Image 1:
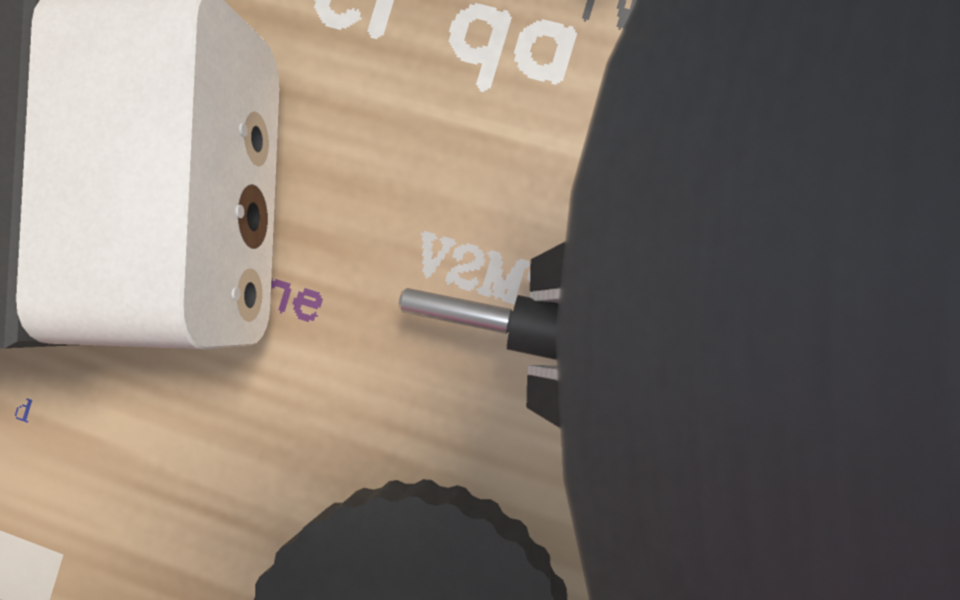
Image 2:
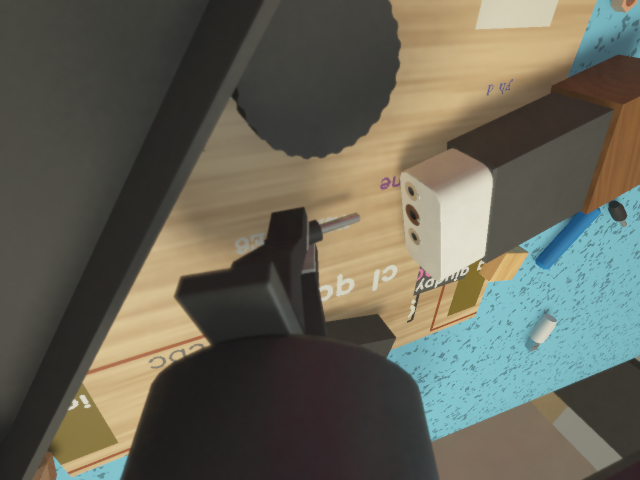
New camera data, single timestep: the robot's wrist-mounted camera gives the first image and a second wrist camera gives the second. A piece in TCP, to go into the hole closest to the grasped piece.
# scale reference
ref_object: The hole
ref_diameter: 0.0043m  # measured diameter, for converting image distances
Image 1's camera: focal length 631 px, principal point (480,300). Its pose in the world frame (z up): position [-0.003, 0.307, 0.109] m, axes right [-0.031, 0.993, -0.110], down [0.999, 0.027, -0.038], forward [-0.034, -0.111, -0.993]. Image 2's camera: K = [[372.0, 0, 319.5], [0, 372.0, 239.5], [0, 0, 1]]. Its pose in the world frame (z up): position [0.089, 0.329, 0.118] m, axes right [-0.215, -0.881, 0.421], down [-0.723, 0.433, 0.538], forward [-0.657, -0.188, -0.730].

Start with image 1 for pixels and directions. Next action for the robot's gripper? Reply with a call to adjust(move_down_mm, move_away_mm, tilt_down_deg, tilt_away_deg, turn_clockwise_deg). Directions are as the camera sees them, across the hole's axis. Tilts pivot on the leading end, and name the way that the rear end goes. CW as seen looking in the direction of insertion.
adjust(0.0, -0.1, -10, 1, 0)
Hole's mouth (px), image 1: (249,295)
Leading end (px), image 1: (401,299)
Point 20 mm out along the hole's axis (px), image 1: (369,298)
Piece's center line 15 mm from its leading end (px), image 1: (493,318)
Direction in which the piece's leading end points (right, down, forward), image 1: [-0.97, -0.20, 0.12]
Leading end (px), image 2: (358,216)
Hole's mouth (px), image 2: (411,191)
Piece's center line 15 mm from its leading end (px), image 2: (325,227)
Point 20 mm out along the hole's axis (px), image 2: (369,211)
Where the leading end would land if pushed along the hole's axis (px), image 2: (411,191)
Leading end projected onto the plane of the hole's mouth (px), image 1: (250,295)
